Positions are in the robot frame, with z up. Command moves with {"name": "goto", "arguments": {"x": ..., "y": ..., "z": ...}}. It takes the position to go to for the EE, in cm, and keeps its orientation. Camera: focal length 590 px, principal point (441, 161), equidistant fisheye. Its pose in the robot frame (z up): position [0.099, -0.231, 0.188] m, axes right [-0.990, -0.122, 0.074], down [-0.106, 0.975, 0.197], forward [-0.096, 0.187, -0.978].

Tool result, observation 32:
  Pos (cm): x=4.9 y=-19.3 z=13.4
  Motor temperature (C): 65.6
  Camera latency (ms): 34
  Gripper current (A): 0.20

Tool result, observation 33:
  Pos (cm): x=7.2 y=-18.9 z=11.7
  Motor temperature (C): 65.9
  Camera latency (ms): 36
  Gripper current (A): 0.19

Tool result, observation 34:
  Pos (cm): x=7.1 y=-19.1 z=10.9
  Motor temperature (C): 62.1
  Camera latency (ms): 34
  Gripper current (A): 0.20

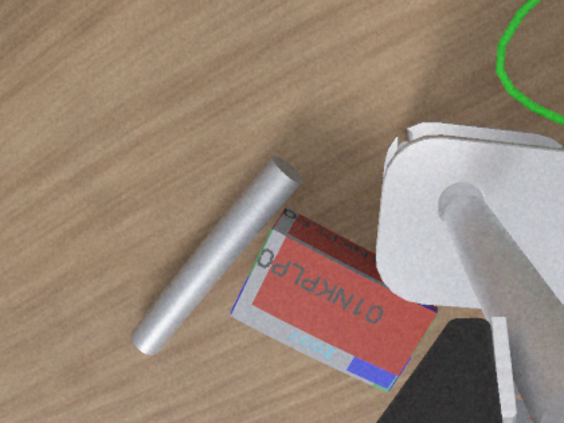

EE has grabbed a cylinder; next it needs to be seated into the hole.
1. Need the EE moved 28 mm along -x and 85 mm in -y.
{"name": "goto", "arguments": {"x": 4.3, "y": -27.6, "z": 10.9}}
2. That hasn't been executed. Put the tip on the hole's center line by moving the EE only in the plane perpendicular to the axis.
{"name": "goto", "arguments": {"x": 7.1, "y": -19.2, "z": 10.9}}
